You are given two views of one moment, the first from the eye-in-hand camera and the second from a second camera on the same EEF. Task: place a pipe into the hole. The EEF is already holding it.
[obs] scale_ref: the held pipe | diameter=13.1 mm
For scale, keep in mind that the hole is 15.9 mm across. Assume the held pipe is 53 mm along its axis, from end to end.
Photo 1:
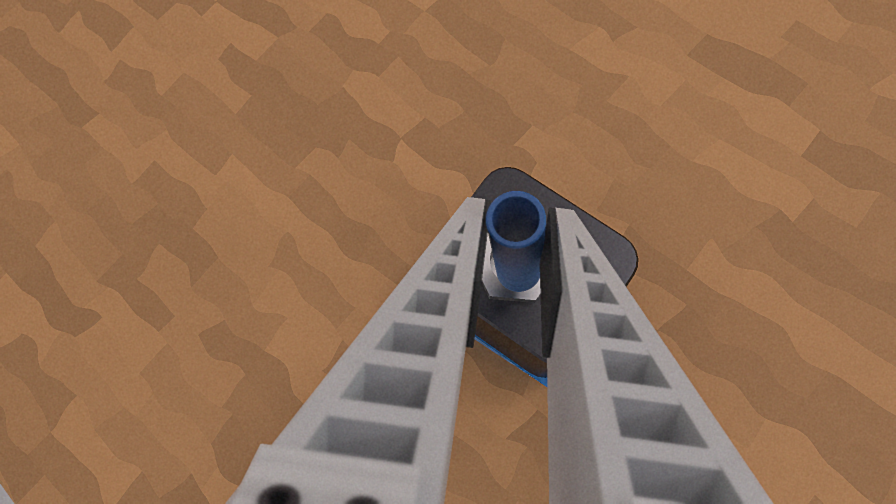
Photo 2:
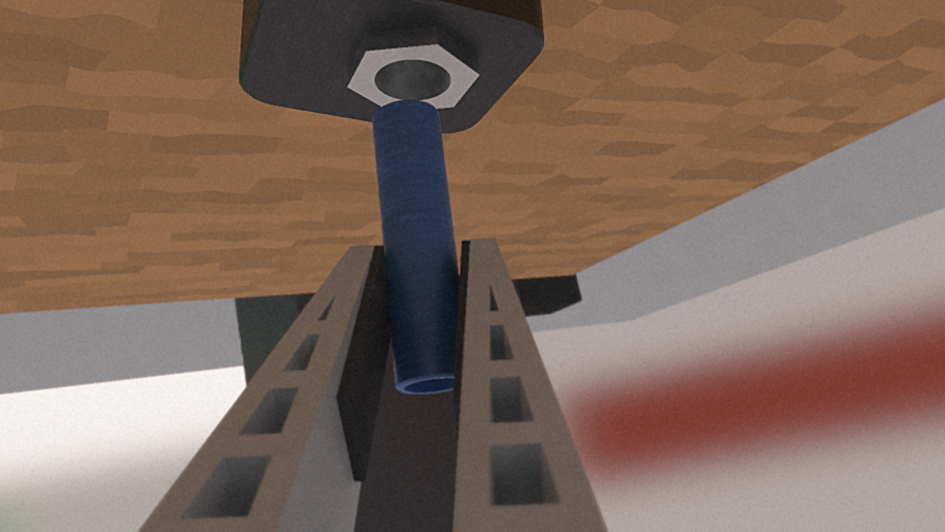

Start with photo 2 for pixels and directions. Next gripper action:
Swing the pipe's rear end 5° left and 3° to the far side, pivoting on its tip. Shift the pipe 1.5 mm right and 5.9 mm to the far side. Then slide it straight in.
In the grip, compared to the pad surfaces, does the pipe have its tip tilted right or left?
Left
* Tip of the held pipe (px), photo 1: (518, 269)
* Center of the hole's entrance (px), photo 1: (515, 259)
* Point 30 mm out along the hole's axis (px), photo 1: (523, 231)
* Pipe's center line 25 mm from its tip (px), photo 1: (517, 249)
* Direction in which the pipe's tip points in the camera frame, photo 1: [0.11, 0.23, 0.97]
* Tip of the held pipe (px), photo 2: (405, 118)
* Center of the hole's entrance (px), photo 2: (412, 81)
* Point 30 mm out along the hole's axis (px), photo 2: (415, 215)
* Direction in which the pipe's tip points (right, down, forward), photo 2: [-0.12, -0.93, 0.35]
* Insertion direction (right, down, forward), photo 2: [-0.04, -0.95, 0.30]
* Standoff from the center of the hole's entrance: 12.0 mm
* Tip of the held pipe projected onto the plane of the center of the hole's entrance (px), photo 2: (405, 65)
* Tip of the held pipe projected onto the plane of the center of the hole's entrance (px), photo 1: (515, 279)
